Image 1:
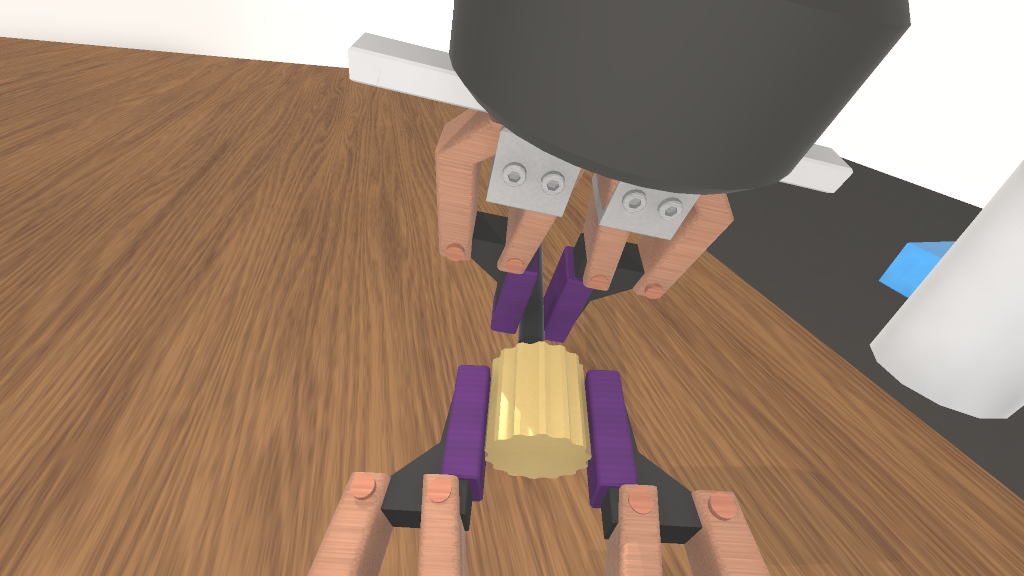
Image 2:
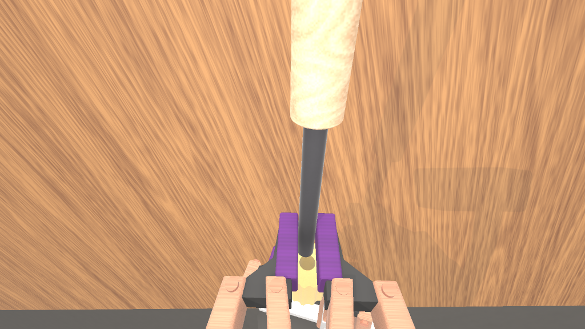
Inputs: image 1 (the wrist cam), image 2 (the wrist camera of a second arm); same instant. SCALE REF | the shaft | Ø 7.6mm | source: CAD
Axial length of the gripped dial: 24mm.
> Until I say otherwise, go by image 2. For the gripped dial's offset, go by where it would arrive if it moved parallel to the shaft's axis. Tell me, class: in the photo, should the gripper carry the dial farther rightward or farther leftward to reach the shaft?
It should carry it farther leftward.

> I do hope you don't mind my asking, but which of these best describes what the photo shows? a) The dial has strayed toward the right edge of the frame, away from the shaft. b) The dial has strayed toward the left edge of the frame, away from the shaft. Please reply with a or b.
a

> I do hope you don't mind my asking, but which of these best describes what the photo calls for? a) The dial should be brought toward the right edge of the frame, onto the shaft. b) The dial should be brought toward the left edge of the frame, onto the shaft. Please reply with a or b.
b

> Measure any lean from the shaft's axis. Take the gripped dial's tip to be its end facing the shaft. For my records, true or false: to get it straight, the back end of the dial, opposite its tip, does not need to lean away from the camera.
True

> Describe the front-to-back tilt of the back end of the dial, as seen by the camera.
Leaning away from the camera

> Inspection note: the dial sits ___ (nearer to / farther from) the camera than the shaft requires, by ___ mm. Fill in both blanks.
Nearer to, 0.9 mm
